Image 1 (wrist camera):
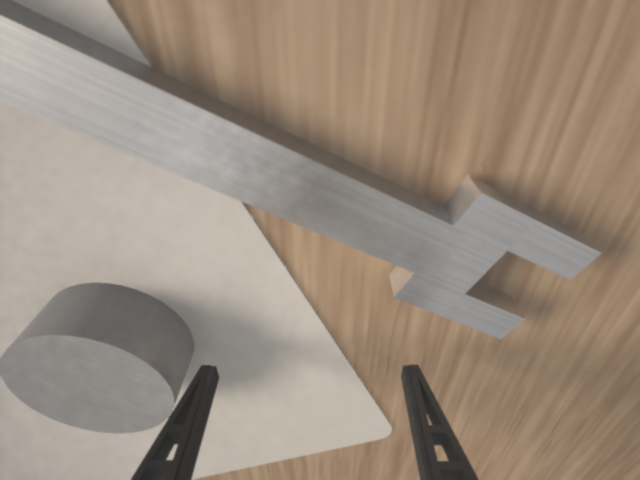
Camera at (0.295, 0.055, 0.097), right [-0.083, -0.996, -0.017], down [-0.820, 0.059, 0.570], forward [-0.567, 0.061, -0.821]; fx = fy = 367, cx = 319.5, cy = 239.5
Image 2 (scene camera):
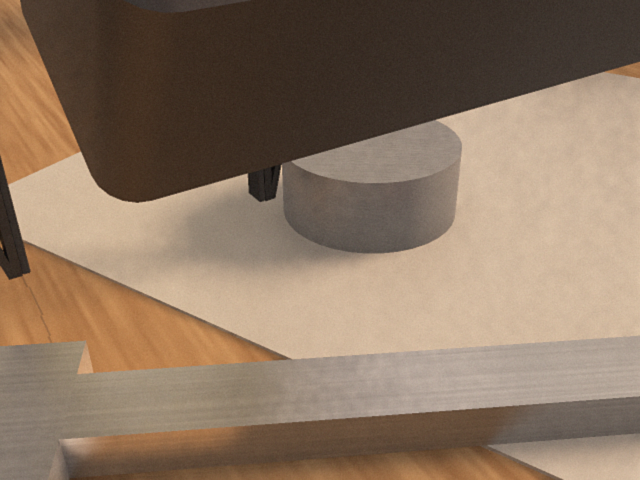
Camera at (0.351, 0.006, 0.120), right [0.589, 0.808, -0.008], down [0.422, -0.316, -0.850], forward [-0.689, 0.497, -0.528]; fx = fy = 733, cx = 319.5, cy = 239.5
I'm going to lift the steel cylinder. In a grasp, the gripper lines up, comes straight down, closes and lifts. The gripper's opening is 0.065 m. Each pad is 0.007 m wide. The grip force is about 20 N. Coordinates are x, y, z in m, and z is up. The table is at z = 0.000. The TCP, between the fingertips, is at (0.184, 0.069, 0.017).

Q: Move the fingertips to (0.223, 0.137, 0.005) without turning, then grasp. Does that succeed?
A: No

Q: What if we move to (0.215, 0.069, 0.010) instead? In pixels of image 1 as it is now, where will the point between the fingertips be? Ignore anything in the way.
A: (300, 294)
